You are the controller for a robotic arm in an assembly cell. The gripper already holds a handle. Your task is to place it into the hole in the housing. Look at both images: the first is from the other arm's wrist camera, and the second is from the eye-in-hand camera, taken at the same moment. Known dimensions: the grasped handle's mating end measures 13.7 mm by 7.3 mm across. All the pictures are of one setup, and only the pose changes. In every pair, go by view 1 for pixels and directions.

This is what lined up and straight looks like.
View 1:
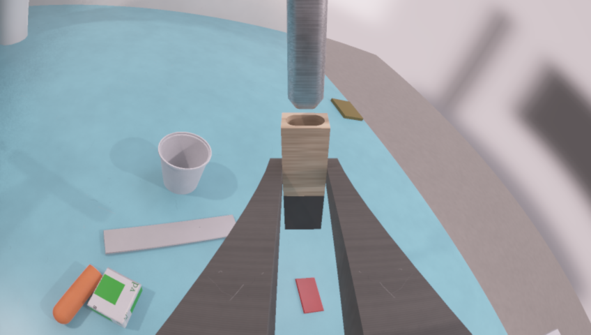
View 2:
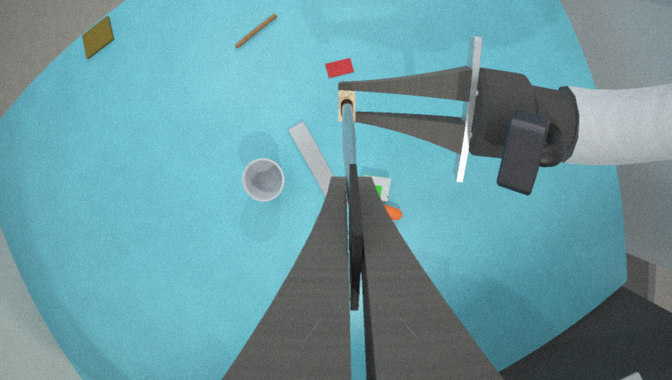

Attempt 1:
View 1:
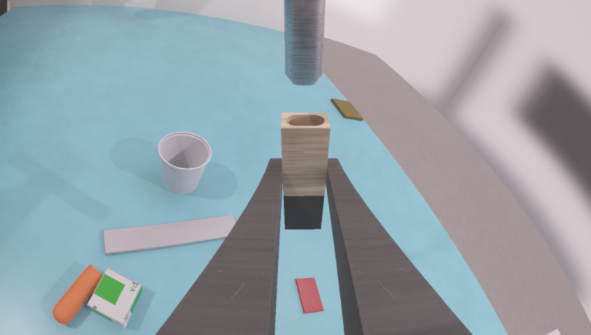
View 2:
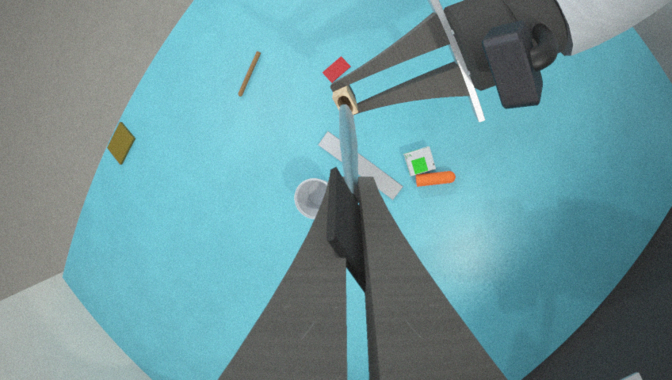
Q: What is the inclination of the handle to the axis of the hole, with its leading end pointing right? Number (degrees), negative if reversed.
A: 0.0

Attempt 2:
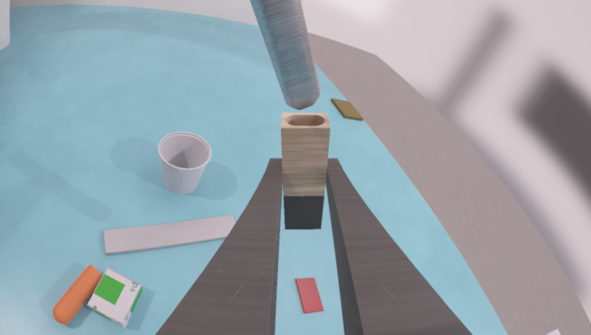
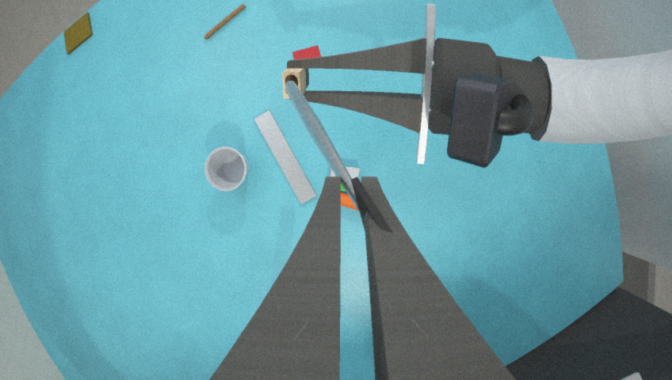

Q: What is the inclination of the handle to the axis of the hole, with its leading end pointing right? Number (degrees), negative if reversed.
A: 11.0

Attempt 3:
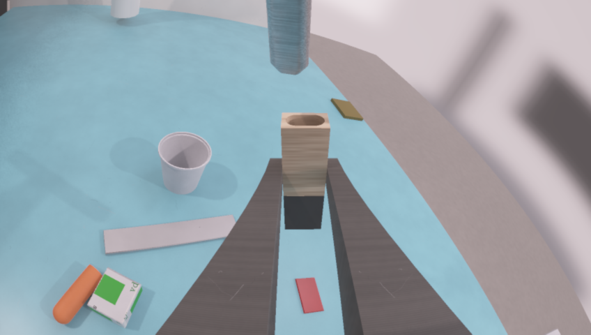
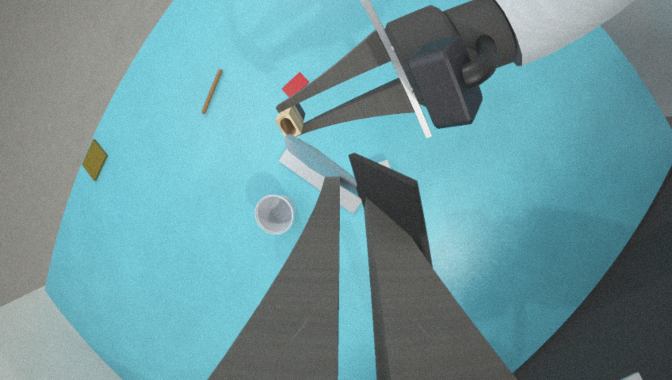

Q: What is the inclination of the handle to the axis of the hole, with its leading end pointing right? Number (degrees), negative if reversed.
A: -0.6

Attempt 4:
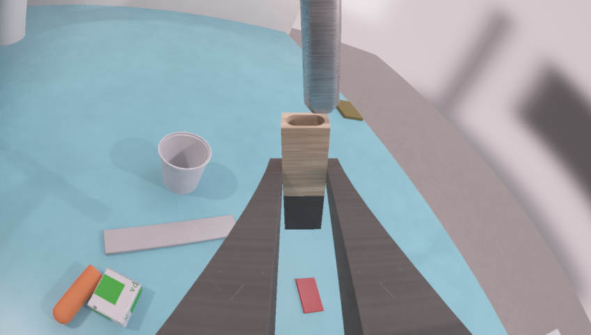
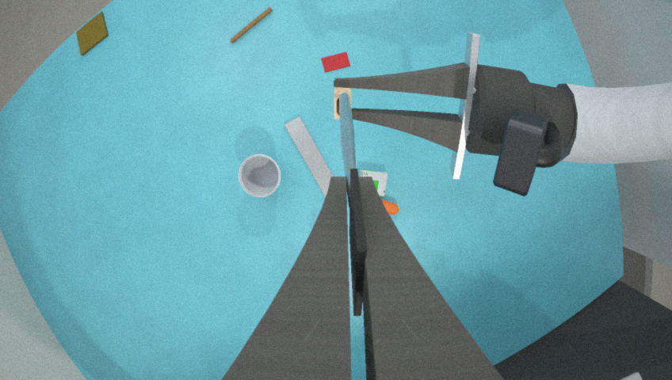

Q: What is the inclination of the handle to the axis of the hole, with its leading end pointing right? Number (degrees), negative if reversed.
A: 2.6
